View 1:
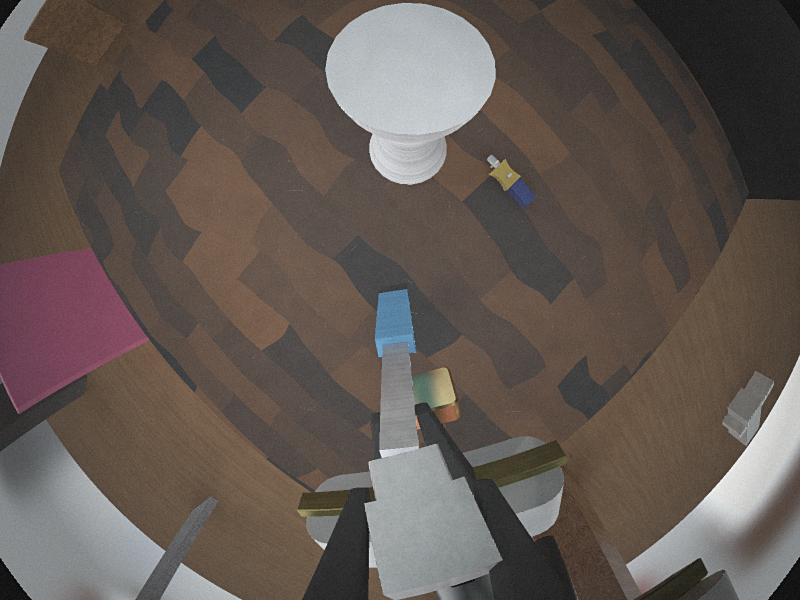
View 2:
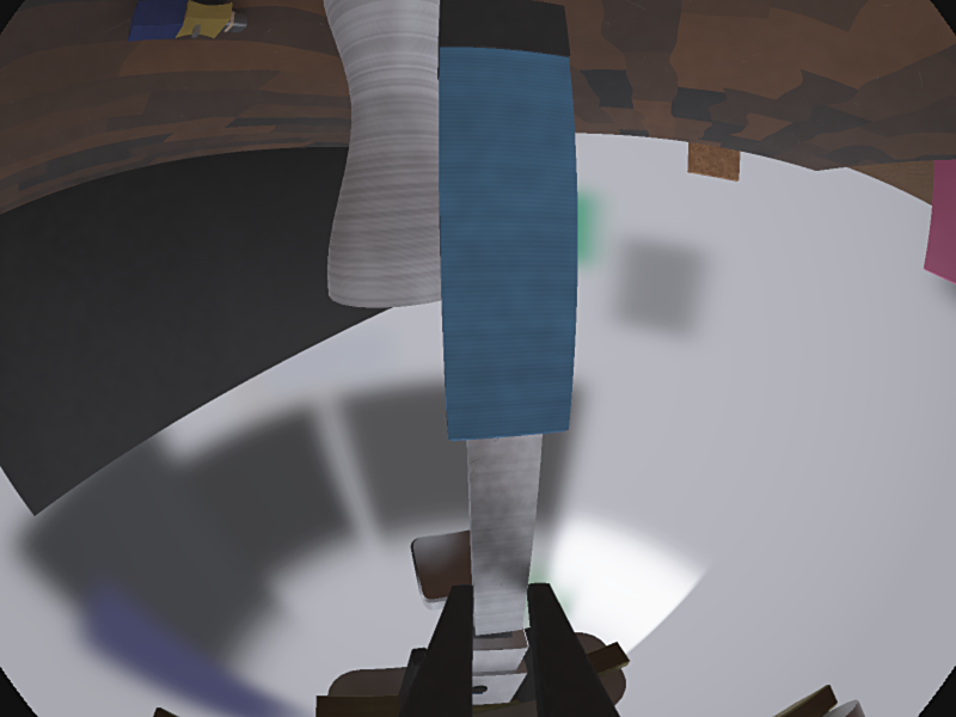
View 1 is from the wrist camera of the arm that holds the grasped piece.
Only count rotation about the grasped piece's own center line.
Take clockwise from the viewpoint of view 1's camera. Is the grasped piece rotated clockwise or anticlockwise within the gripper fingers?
Anticlockwise
